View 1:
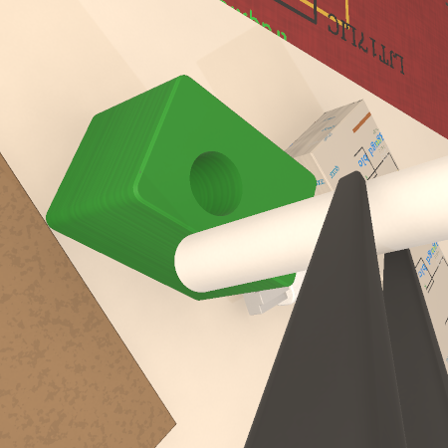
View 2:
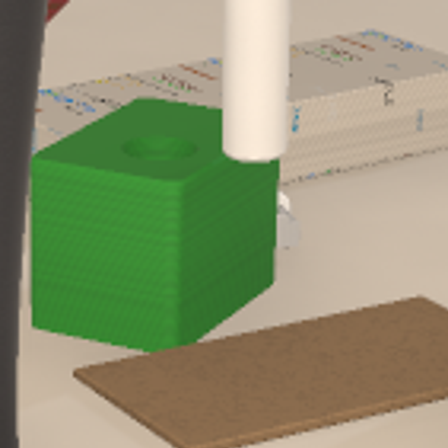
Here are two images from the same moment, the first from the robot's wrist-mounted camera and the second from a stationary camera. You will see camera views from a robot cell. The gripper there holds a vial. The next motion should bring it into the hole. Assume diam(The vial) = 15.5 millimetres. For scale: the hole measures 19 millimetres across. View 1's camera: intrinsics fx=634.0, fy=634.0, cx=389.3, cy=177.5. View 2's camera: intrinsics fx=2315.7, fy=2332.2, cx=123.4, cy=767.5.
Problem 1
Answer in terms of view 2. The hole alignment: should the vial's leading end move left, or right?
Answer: Left

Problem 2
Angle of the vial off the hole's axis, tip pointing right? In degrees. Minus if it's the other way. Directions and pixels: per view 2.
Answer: 1.4

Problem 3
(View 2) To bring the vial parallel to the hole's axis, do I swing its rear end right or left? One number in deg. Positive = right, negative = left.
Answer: 1.4

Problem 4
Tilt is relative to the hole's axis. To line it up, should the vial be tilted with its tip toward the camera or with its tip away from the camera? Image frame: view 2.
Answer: Tilt it 2.9° with its tip toward the camera.

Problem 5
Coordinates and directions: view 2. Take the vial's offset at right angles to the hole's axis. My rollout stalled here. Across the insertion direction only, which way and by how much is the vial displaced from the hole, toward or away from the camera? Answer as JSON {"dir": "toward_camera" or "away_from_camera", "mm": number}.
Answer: {"dir": "toward_camera", "mm": 10.7}

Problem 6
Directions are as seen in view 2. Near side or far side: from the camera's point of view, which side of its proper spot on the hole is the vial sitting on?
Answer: Near side

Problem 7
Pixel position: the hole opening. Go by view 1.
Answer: (217, 183)

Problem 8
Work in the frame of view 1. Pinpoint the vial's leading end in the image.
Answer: (198, 263)

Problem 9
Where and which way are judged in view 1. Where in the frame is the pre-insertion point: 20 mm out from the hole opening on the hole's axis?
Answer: (266, 168)

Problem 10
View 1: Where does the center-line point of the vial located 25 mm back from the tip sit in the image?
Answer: (261, 246)

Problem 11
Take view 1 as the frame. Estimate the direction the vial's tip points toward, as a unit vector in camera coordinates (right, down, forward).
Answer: [-0.78, 0.24, 0.58]

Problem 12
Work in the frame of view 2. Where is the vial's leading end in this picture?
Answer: (254, 151)

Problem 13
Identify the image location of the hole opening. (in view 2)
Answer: (159, 148)

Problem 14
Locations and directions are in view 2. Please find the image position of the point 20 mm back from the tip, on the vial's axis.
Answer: (255, 68)

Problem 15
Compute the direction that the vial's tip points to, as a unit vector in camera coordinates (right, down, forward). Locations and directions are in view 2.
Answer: [0.01, 0.82, 0.57]

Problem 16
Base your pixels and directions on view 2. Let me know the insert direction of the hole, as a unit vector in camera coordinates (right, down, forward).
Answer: [-0.01, 0.85, 0.53]

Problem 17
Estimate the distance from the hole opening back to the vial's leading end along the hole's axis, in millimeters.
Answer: 2.9

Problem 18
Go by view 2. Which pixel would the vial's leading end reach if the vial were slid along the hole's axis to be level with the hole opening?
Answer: (253, 163)

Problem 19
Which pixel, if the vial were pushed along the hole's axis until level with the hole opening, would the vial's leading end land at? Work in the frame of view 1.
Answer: (191, 264)

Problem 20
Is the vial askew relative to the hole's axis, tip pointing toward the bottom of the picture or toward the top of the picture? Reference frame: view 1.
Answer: Down

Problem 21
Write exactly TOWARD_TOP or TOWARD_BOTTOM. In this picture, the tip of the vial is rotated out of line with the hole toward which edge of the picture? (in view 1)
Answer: TOWARD_BOTTOM

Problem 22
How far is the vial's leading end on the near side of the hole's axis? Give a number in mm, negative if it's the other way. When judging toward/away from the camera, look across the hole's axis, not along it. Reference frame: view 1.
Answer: 15.9

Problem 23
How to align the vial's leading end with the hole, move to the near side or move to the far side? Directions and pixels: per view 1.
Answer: Far side
